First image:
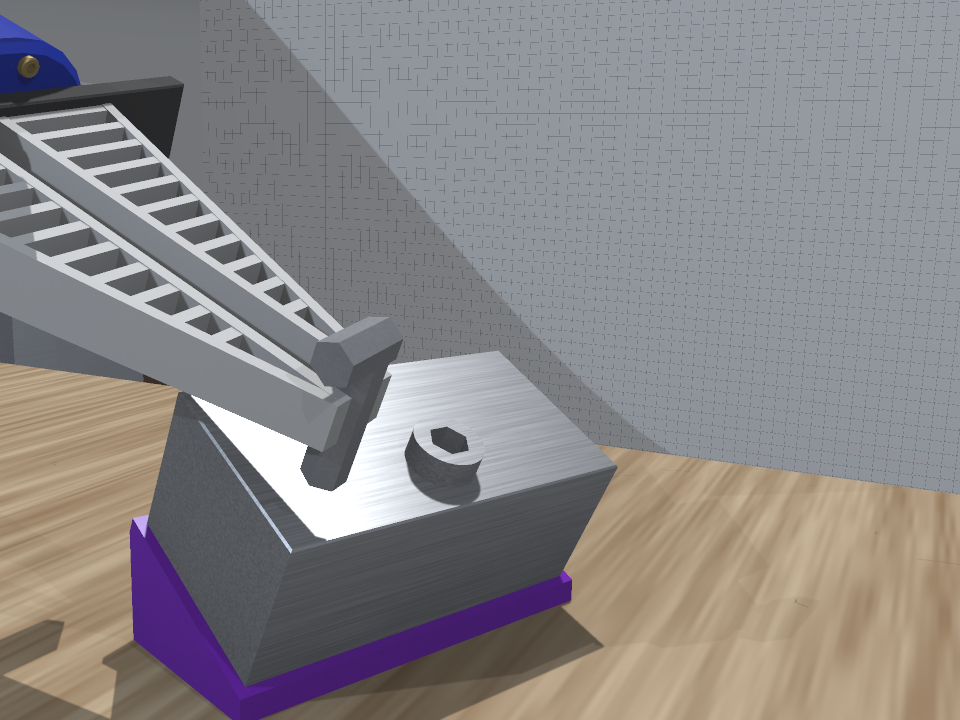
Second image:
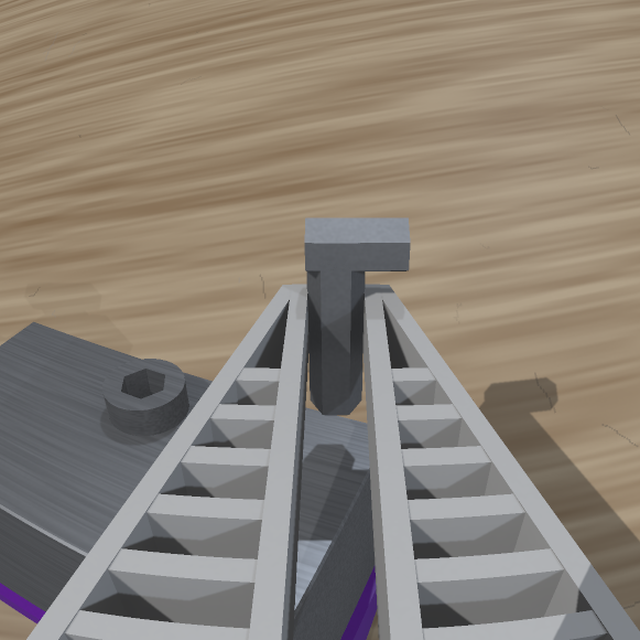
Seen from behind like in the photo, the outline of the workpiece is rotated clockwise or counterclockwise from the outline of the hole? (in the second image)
counterclockwise

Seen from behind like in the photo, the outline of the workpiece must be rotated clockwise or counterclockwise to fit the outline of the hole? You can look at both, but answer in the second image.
clockwise

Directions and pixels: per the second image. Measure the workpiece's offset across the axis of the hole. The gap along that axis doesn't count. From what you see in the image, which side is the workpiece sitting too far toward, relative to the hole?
The right

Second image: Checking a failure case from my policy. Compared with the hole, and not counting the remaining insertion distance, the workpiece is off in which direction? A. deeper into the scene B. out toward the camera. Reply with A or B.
B
